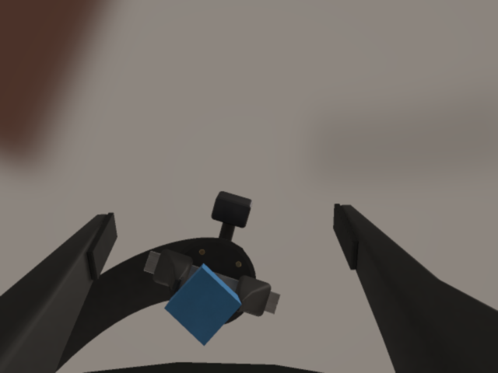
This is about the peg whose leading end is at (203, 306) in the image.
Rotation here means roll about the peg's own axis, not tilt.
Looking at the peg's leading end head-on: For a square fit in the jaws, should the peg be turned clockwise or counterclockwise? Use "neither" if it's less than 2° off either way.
counterclockwise
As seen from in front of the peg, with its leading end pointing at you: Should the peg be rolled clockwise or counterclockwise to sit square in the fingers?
counterclockwise
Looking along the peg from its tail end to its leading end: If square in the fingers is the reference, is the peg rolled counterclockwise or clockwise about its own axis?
counterclockwise
